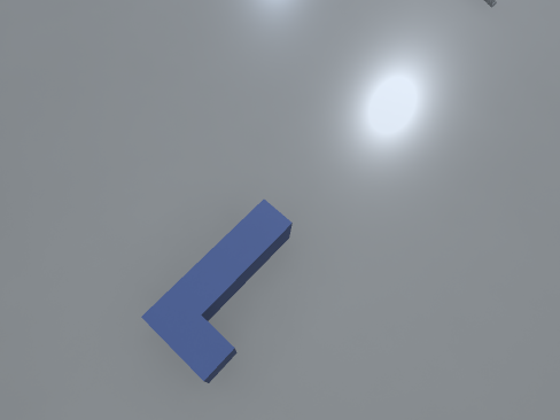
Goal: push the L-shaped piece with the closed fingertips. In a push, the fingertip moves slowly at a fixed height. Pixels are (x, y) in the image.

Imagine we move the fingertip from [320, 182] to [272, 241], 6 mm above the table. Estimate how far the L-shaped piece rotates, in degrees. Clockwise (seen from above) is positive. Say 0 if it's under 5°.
0
